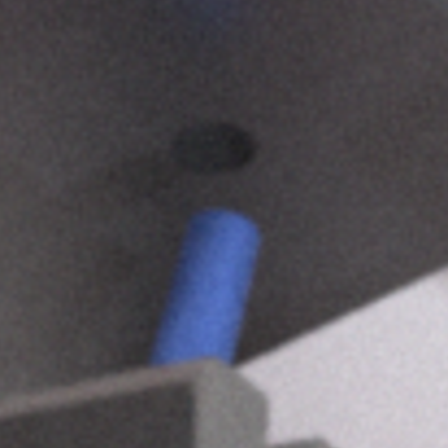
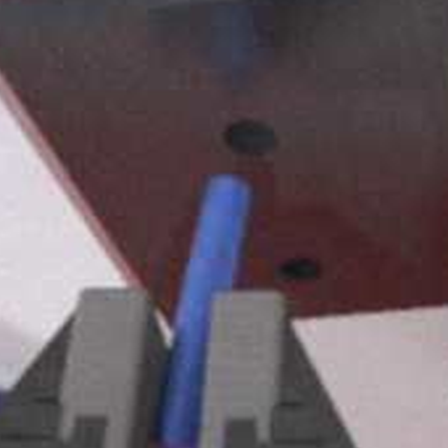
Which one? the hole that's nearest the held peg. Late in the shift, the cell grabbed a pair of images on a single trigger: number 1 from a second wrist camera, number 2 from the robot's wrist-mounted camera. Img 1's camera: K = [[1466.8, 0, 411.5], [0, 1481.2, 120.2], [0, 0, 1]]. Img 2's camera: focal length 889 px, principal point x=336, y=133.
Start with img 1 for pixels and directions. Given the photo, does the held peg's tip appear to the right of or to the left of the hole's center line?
right
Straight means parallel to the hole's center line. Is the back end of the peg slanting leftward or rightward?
It slants leftward.
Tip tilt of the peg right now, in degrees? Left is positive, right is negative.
-13°
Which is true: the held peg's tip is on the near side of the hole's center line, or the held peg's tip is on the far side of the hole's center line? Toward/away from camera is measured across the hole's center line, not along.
near side
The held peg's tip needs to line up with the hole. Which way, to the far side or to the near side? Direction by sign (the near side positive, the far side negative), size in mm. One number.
-2.3
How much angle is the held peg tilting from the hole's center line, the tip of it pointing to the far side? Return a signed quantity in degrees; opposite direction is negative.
1
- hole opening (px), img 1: x=213, y=149
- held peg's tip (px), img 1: x=224, y=232
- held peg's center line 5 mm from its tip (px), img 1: x=208, y=291
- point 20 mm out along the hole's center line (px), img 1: x=217, y=384
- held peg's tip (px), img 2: x=229, y=187
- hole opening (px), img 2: x=250, y=138
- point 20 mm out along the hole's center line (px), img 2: x=238, y=276
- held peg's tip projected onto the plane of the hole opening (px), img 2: x=235, y=128
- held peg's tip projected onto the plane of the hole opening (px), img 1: x=221, y=130
